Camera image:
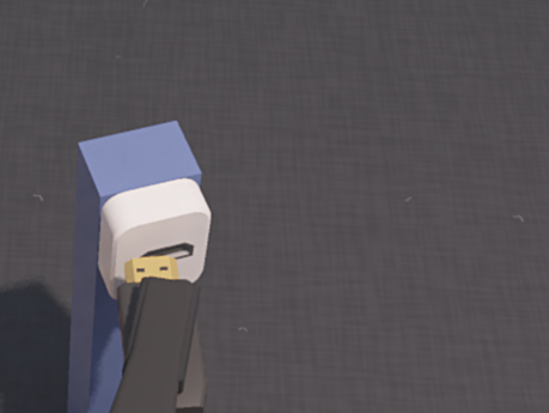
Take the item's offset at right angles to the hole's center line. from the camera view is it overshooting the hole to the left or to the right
to the left
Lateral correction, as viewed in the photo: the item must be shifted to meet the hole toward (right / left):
Right
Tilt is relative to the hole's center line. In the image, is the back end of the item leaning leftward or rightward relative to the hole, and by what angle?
Leftward, 12°
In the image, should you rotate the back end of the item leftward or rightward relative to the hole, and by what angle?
Rightward, 12°
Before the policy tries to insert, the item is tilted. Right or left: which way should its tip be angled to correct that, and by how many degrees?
Left, 12 degrees
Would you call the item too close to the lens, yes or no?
Yes
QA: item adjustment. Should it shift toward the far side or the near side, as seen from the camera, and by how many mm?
Far side, 9.7 mm
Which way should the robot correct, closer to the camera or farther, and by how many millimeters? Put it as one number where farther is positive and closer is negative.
+9.7 mm
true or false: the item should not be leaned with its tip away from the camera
true
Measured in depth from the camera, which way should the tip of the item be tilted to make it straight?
Toward the camera
